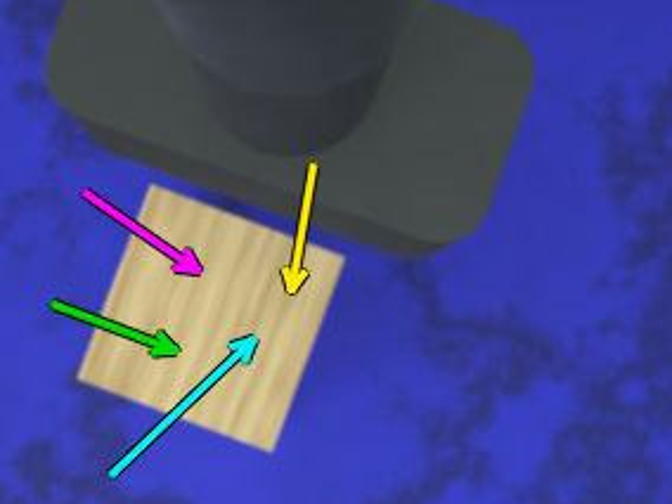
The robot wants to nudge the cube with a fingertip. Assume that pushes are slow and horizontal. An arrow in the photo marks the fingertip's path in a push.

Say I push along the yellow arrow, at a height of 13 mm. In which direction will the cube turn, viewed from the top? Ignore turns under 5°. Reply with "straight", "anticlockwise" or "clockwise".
clockwise
